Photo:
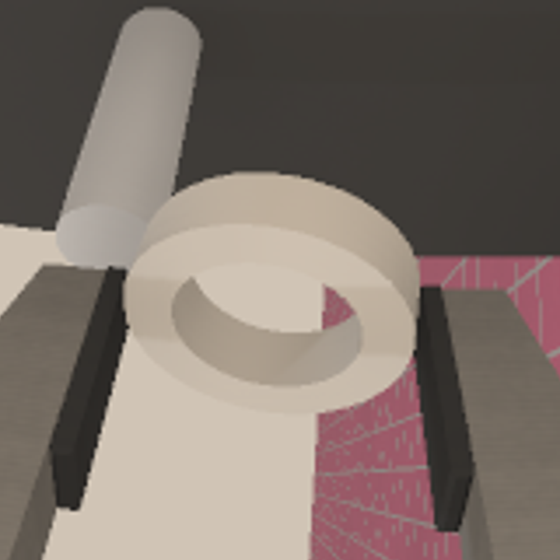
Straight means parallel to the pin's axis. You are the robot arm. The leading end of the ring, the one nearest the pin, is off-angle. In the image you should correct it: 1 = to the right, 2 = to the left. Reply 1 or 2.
2

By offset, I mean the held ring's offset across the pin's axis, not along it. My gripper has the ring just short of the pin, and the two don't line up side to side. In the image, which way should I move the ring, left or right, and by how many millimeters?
Left, 12.3 mm
